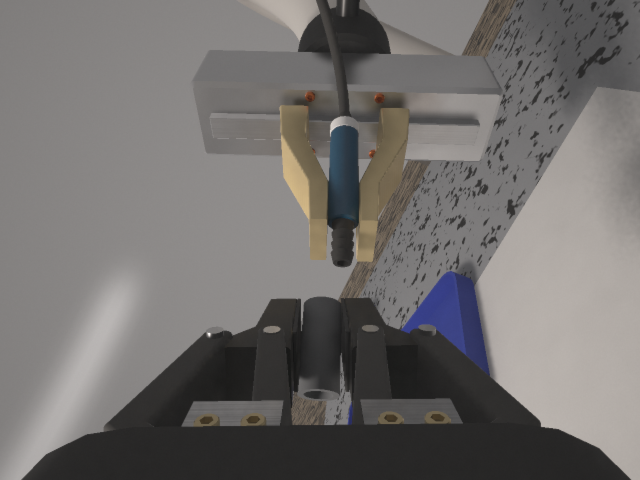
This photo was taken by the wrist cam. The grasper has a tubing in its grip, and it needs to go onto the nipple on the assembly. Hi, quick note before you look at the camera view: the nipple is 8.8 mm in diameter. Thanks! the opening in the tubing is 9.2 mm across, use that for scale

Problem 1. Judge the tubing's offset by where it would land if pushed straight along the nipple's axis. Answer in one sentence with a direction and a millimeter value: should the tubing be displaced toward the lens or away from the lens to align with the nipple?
It should be displaced 2.3 mm away from the lens.

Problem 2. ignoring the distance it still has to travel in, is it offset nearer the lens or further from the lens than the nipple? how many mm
nearer the lens, 2.3 mm
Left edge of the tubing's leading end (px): (303, 304)
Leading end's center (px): (322, 304)
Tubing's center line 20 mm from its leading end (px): (320, 361)
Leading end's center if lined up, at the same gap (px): (341, 307)

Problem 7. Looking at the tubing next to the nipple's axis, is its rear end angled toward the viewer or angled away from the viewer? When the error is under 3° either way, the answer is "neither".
Toward
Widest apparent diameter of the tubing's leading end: 38 px
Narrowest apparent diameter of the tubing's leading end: 17 px
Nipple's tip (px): (342, 263)
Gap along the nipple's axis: 17.4 mm
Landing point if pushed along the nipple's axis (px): (324, 259)
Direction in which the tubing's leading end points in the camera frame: [0.05, -0.83, 0.56]
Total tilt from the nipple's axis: 4°
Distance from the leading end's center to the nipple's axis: 6.8 mm
